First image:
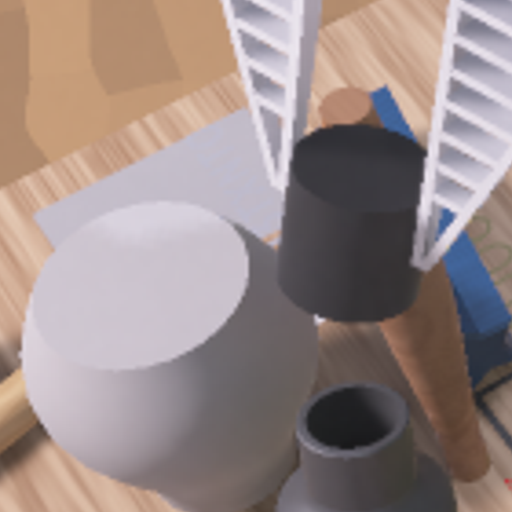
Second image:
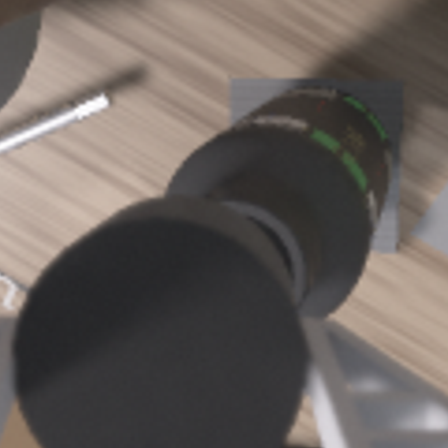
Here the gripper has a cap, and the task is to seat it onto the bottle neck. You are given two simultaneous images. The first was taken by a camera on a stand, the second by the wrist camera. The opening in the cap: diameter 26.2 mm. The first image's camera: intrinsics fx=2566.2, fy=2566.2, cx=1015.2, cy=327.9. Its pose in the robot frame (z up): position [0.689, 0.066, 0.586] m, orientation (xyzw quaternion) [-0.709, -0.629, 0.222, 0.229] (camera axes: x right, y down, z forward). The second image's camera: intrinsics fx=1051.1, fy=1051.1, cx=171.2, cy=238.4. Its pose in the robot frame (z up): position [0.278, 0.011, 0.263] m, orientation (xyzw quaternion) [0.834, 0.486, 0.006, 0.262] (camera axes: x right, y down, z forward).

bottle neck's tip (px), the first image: (352, 417)
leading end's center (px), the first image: (348, 279)
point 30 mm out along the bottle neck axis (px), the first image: (337, 318)
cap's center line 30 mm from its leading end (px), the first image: (364, 171)
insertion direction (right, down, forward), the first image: [-0.06, 0.75, 0.66]
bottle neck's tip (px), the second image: (232, 273)
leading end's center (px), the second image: (177, 310)
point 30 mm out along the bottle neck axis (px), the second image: (189, 329)
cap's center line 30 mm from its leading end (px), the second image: (158, 362)
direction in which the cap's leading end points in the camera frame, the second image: [0.08, -0.12, 0.99]
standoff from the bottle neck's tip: 37.6 mm
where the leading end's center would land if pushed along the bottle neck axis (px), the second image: (233, 243)
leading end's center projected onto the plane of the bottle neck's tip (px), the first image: (366, 403)
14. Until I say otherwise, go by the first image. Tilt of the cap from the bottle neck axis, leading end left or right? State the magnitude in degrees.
left, 13 deg
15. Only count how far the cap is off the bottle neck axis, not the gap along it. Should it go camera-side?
Yes.
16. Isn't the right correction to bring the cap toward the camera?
Yes
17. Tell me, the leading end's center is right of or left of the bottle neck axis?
right
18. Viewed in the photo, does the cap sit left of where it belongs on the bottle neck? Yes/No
No
